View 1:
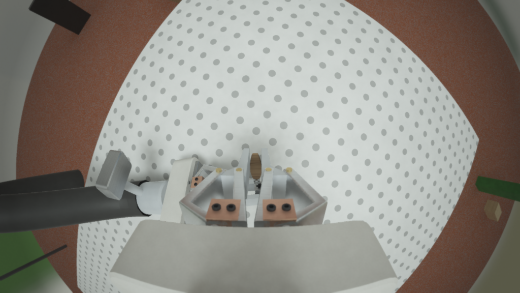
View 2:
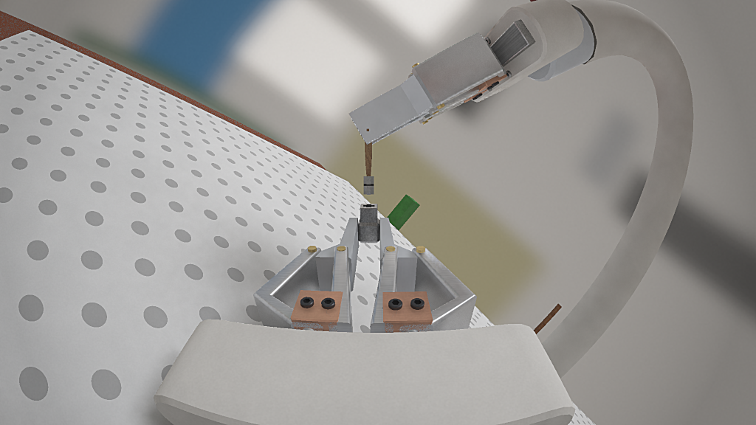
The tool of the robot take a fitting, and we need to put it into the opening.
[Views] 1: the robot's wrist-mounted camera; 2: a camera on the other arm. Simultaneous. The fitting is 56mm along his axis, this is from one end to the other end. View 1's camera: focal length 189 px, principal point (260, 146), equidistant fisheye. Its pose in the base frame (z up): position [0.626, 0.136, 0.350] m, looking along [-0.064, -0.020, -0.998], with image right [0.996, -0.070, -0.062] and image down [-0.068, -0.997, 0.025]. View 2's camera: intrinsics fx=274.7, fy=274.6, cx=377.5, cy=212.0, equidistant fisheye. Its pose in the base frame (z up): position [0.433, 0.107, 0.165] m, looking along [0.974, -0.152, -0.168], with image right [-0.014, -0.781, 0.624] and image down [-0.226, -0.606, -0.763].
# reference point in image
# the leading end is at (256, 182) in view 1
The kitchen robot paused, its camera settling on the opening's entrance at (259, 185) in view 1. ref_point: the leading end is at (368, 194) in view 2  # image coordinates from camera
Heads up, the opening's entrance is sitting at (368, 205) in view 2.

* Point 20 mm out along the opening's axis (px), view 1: (256, 177)
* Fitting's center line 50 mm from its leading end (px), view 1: (255, 158)
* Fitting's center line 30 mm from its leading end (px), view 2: (368, 147)
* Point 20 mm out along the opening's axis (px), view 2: (368, 175)
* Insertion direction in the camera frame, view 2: [0.00, 0.96, 0.29]
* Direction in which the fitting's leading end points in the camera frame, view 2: [0.01, 0.99, 0.15]
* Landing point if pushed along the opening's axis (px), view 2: (369, 206)
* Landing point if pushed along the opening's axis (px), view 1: (258, 185)

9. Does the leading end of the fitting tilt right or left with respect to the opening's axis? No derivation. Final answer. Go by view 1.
Left

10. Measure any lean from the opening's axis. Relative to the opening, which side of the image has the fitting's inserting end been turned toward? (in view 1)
Left

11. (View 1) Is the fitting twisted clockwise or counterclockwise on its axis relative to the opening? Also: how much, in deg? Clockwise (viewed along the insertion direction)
Hard to tell from this view: probably between 16.0° clockwise and 26.0° counterclockwise. A closer look or another angle would help.

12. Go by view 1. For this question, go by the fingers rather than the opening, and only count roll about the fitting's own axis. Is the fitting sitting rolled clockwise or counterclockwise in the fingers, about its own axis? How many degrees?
Unclear from this view: probably between 27.0° clockwise and 16.0° counterclockwise. A closer look or another angle would help.
